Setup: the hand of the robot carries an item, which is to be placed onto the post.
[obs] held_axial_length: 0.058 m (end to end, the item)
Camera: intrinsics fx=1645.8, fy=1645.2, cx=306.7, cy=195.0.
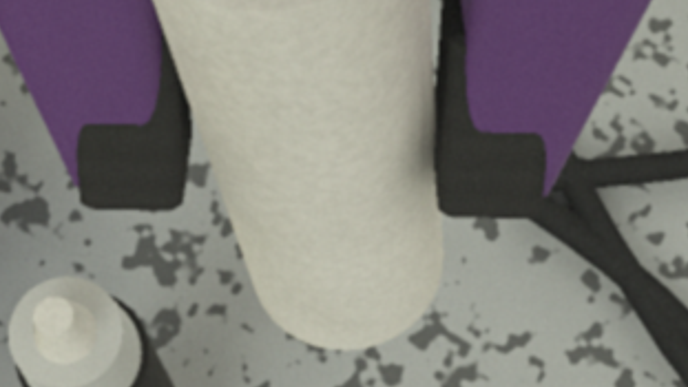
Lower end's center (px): [346, 259]
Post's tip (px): [53, 316]
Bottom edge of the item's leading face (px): [346, 351]
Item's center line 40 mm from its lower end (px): [302, 36]
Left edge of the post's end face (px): [33, 316]
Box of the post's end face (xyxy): [33, 297, 73, 335]
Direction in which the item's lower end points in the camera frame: [0.09, 0.40, 0.91]
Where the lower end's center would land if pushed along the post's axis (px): [344, 321]
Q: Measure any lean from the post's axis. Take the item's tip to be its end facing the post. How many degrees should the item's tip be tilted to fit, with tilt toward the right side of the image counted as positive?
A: -4.7°
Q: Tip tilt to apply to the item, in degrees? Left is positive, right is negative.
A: +4.7°
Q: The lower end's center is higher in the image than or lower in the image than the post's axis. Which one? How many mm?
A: Lower, 0.7 mm
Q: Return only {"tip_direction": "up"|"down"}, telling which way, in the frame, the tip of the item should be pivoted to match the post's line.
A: {"tip_direction": "up"}
